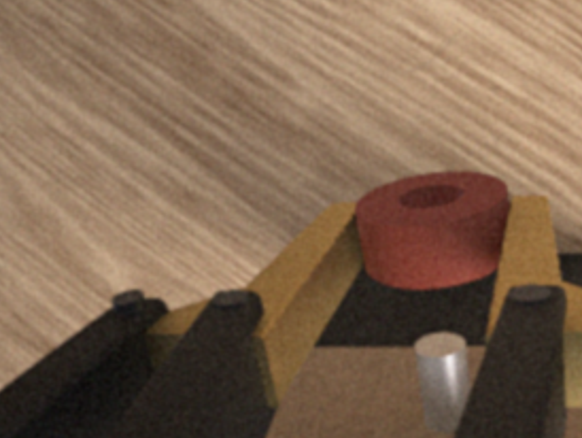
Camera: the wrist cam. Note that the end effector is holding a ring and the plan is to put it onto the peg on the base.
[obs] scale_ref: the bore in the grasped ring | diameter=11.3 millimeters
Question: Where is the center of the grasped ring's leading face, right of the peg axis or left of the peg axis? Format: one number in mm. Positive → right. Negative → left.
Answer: 2
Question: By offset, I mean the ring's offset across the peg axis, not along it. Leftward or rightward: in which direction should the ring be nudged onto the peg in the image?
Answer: Leftward
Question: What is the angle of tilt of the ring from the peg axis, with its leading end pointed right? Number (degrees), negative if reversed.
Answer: 3
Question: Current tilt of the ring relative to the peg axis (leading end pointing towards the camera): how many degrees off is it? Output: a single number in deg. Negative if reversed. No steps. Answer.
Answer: -2
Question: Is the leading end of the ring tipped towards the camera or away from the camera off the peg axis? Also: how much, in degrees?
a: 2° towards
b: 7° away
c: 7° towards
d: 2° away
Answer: d
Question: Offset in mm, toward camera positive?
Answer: 9 mm
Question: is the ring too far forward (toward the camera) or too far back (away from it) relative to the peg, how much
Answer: too far forward, 9 mm
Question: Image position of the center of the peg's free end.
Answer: (439, 344)
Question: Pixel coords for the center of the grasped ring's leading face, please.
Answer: (439, 254)
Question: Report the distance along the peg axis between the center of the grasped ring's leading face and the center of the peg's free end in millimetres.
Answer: 23 mm
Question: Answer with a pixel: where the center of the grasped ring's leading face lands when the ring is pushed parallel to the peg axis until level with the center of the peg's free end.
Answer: (451, 367)
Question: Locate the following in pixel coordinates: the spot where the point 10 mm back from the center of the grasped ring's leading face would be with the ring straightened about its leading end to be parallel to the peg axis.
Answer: (434, 200)
